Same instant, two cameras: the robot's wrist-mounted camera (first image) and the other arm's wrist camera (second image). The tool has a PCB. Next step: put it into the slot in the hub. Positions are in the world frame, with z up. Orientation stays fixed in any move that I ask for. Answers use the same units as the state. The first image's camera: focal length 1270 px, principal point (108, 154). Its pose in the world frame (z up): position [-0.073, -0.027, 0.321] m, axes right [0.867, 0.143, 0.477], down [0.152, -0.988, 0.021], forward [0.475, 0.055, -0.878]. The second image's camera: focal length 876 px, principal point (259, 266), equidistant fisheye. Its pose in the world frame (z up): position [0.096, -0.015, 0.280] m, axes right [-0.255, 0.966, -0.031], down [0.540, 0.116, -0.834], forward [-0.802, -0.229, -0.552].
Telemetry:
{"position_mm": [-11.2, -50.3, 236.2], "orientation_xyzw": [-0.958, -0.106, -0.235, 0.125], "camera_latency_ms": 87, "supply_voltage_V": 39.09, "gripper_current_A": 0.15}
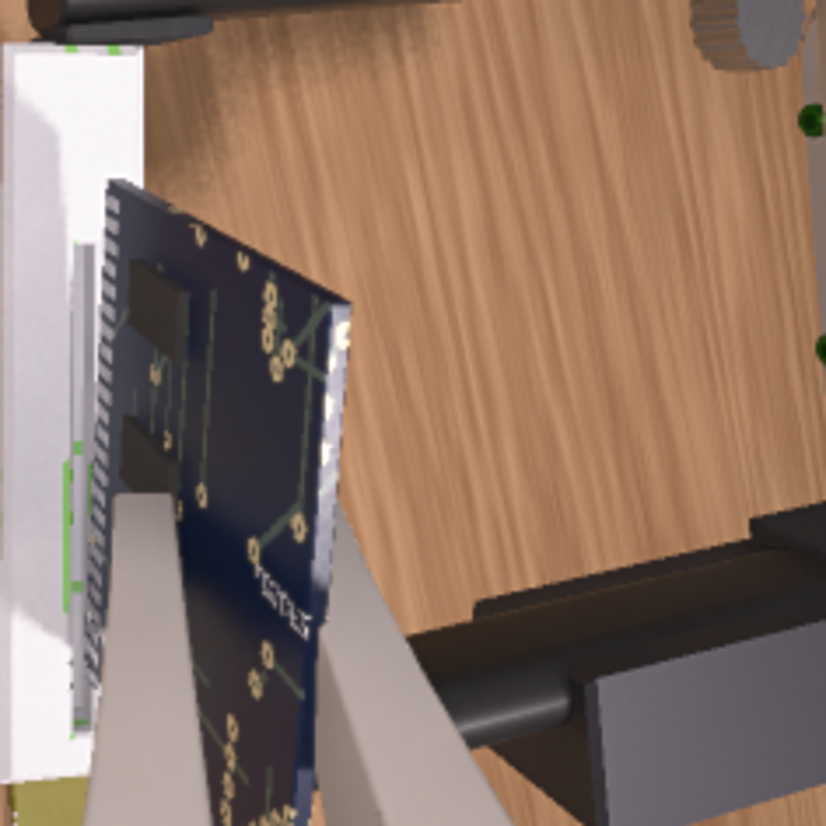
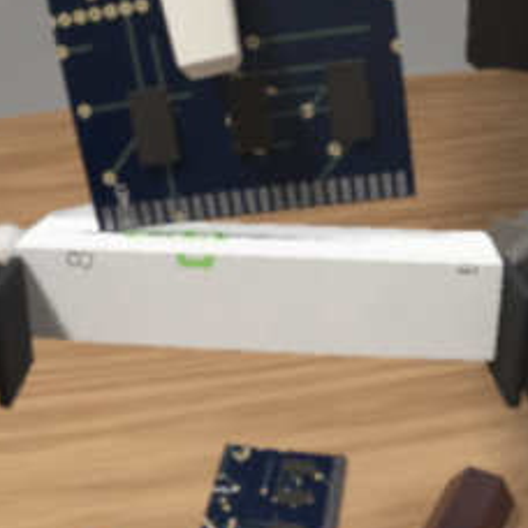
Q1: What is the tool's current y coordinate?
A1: -50.3 mm
